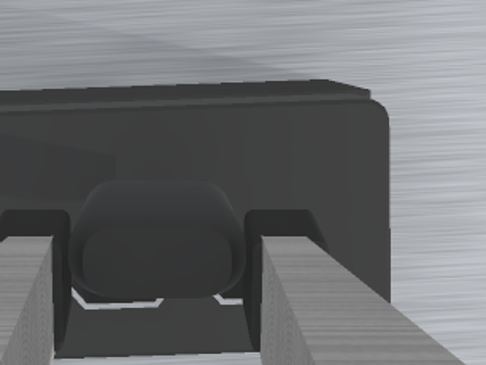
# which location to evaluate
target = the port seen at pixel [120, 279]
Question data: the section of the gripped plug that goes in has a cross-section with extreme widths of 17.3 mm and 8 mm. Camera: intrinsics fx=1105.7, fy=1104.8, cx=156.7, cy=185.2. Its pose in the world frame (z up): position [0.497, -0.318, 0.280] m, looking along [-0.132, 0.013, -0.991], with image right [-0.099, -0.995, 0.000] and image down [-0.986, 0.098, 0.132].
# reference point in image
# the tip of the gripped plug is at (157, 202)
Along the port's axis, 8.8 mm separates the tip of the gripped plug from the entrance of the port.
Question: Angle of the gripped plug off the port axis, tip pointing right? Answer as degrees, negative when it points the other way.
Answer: 0
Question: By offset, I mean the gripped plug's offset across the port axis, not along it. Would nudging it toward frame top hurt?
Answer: Yes
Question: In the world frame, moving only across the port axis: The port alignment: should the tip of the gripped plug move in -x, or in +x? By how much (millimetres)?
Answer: -x, 15.0 mm
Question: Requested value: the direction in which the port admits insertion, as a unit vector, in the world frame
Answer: [0.00, 0.00, -1.00]
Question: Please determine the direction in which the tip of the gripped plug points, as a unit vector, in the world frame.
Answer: [0.00, 0.00, -1.00]
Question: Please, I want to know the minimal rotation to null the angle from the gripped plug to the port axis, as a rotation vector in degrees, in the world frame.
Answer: [0, 0, 0]
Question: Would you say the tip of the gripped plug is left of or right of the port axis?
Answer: right
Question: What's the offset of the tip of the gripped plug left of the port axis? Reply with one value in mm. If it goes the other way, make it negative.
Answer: -6.8
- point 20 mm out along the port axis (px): (116, 305)
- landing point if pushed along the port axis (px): (157, 195)
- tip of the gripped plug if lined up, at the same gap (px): (118, 290)
